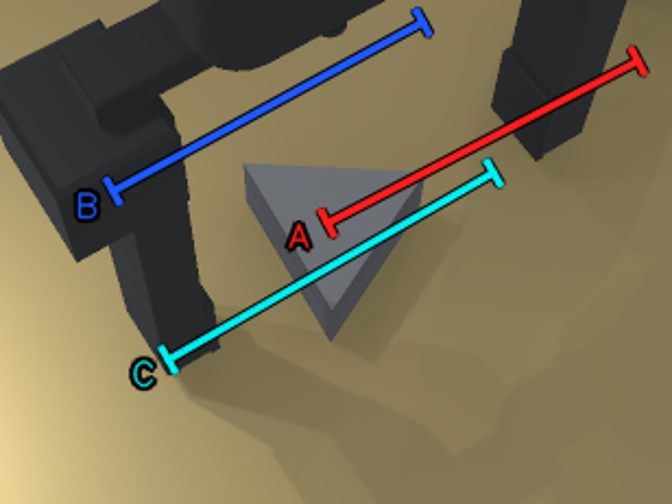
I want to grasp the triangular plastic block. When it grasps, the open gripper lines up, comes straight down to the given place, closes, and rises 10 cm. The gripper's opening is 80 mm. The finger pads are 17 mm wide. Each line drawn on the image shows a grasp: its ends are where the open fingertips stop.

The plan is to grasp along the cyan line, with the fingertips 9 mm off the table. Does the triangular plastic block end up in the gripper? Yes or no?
Yes
